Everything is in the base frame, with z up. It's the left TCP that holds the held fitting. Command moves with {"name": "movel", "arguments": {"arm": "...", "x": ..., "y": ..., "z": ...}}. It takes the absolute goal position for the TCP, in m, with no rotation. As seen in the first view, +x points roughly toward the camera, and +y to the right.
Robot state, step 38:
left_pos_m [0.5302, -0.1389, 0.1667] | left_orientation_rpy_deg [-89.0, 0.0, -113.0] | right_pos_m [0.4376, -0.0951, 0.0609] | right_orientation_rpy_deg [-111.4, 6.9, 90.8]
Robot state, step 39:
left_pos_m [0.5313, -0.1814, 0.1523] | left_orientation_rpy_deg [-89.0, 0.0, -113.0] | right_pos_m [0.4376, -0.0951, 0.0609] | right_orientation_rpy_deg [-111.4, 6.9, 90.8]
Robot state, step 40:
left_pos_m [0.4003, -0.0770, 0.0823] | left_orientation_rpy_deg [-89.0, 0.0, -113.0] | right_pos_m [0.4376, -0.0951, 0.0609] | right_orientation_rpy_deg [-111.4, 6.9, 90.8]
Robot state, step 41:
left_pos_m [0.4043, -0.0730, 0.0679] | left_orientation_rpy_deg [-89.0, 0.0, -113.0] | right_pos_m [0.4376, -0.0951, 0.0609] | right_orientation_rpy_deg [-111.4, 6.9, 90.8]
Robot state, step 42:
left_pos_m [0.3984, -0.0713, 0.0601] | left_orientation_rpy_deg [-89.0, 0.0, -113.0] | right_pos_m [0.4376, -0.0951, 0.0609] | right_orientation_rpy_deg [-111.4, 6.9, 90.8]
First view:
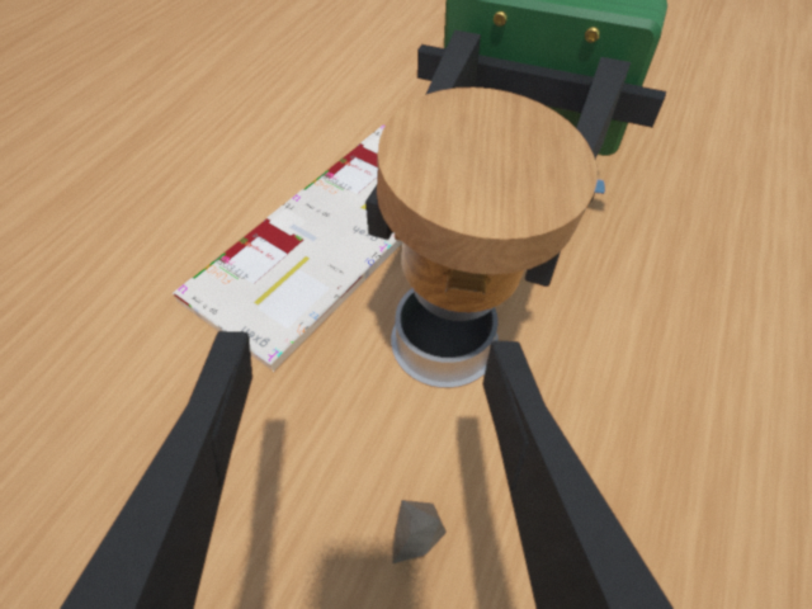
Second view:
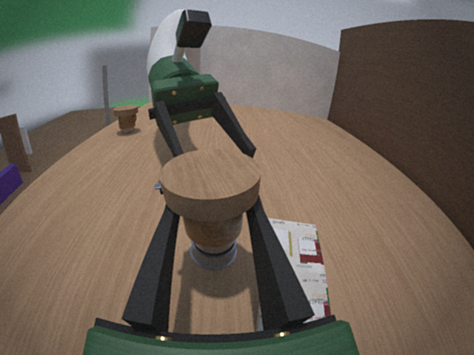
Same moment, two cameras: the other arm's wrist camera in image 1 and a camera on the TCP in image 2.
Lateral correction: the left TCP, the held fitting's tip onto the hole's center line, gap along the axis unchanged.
{"name": "movel", "arguments": {"arm": "left", "x": 0.4048, "y": -0.0745, "z": 0.0601}}

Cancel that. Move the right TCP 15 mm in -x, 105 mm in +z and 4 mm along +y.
{"name": "movel", "arguments": {"arm": "right", "x": 0.4226, "y": -0.0911, "z": 0.1659}}
